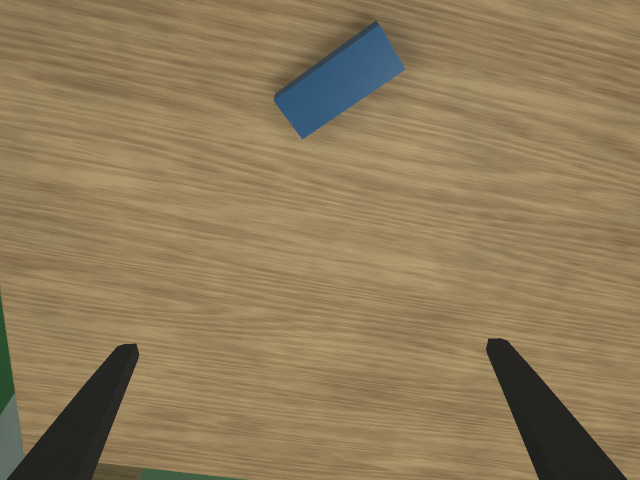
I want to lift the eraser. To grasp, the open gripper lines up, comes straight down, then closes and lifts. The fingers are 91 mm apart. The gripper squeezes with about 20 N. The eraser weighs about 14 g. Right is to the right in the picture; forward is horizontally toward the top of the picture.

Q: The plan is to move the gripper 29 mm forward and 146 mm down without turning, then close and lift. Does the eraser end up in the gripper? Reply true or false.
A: true

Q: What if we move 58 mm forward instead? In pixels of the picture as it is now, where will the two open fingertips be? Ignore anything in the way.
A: [79, 130] and [540, 126]

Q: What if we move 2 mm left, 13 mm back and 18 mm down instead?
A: [156, 336] and [454, 332]

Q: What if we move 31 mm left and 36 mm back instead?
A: [55, 439] and [362, 433]

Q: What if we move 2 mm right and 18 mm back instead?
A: [159, 396] and [484, 390]
